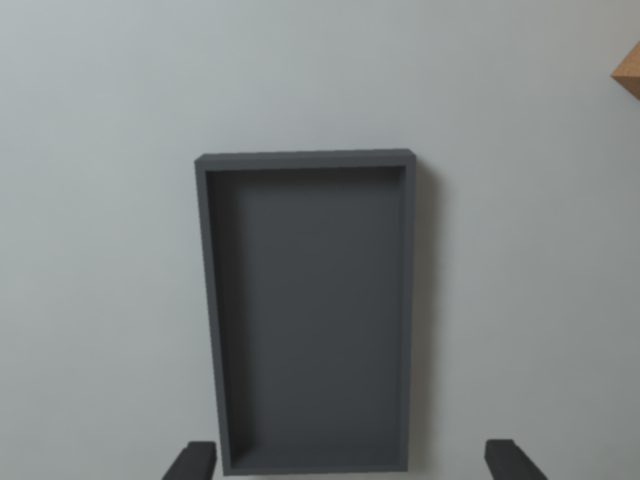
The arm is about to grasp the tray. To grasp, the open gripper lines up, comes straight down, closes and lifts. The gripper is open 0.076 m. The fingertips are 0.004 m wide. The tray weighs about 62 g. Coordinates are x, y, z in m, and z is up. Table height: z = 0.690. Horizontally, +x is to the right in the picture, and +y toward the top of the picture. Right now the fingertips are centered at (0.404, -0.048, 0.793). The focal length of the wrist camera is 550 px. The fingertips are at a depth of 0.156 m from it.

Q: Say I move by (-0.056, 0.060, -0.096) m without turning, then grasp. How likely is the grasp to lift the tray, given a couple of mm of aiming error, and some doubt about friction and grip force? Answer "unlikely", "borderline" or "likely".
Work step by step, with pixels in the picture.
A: Open fingertips: (113, 179) and (295, 178)
Their height above the table: 0.007 m
Way in: clear.
The fingers overlap it by 0.012 m from their tips.
Width at the pads: 0.003 m
Once gripped, the pads press on it head-on.
Weight: about 62 g
Center of mass: (311, 317), 0.077 m horizontally from the middle of where it's gripped
The pads can hold that.
Answer: likely
